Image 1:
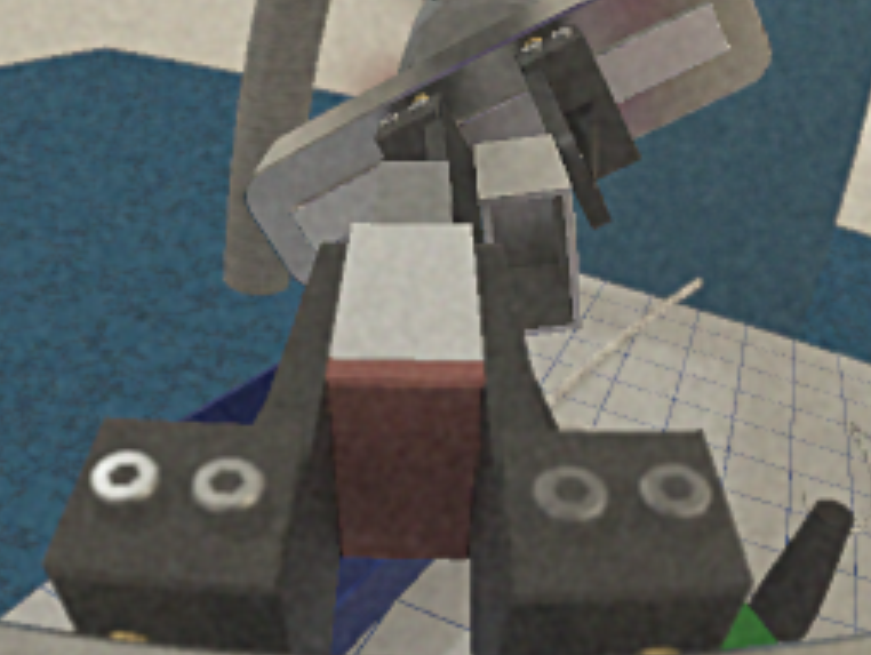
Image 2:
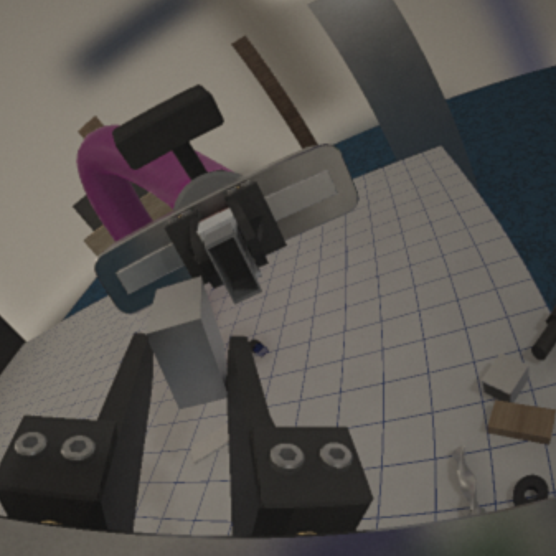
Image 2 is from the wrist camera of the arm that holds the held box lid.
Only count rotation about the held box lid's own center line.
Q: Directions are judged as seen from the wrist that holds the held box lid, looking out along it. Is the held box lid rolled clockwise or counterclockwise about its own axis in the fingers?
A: counterclockwise
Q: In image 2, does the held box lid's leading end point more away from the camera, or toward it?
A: away
